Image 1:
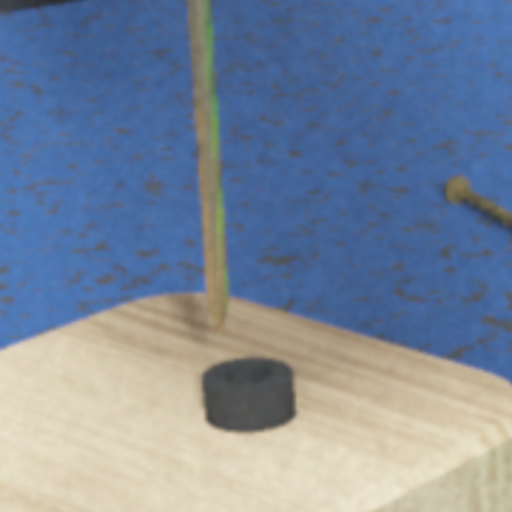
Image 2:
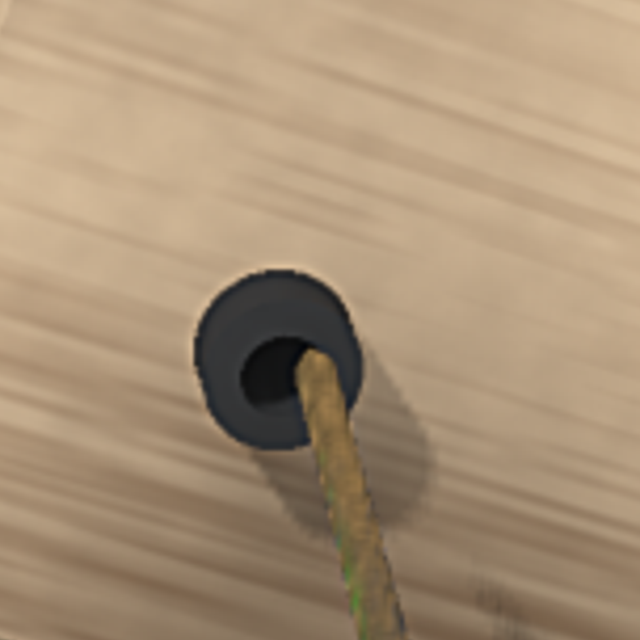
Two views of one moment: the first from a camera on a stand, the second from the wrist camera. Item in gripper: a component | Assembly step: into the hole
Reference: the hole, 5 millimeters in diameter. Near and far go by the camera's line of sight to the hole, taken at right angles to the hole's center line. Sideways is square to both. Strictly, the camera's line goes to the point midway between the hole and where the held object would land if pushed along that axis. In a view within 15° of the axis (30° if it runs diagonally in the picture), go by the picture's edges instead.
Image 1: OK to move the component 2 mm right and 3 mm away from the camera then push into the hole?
No. Swing the component's back end 4° away from the camera, pivoting on its leading end. Then make that move, and slide it straight in.
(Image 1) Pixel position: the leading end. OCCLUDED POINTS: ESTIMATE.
[220, 331]
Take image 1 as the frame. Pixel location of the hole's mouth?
[247, 374]
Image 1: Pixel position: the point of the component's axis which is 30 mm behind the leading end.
[200, 31]
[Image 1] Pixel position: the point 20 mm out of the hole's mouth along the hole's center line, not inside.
[231, 183]
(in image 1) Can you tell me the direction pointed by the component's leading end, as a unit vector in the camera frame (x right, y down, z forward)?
[-0.01, 0.83, 0.56]
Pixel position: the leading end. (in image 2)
[310, 352]
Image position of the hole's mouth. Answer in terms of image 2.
[283, 376]
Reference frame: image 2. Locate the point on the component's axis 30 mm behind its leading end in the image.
[367, 574]
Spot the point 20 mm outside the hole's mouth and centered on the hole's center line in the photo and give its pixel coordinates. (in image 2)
[333, 529]
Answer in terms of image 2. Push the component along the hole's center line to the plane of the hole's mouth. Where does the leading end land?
[295, 309]
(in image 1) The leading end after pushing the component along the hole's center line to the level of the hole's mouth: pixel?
[225, 388]
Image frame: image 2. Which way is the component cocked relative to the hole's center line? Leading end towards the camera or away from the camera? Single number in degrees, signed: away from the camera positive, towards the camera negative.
4
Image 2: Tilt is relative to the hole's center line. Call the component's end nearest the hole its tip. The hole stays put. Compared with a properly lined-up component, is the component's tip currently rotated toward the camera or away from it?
The tip is rotated 4° away from the camera.
